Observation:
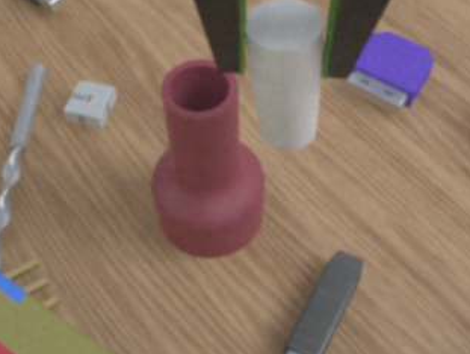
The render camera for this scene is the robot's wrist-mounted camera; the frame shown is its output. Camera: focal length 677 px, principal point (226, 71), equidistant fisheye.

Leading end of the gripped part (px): (288, 129)
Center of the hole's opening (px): (199, 88)
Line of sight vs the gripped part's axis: 39°
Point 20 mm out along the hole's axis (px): (195, 36)
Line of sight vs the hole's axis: 40°
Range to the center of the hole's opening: 18.2 cm
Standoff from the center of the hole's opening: 5.0 mm
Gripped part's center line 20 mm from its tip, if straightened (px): (292, 76)
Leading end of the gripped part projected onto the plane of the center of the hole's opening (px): (287, 140)
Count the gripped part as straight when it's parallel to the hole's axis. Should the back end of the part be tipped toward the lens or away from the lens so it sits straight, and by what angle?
Toward the lens, 3°
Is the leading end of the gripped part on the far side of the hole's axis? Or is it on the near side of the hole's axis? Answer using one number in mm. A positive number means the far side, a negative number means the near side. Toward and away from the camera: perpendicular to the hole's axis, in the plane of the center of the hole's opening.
-17.8
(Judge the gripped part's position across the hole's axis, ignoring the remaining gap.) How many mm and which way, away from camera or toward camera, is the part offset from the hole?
17.8 mm toward the camera.
